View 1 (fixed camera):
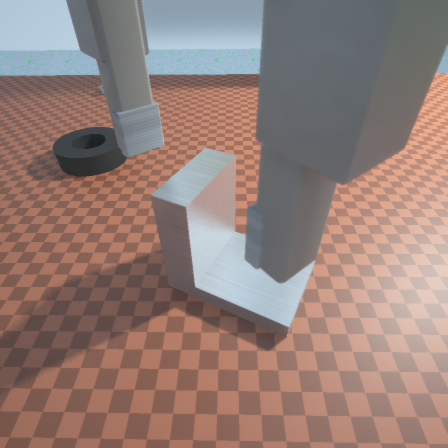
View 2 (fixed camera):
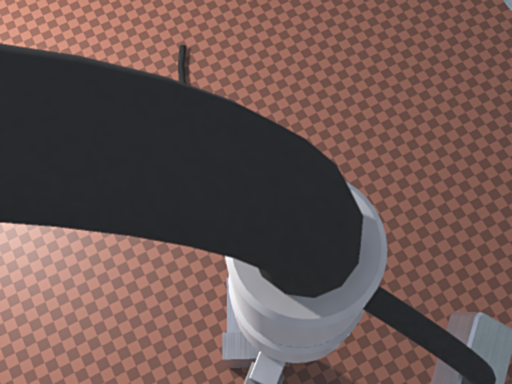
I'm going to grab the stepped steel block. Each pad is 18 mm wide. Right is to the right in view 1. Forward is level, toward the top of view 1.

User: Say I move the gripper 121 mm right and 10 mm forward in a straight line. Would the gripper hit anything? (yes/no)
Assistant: no
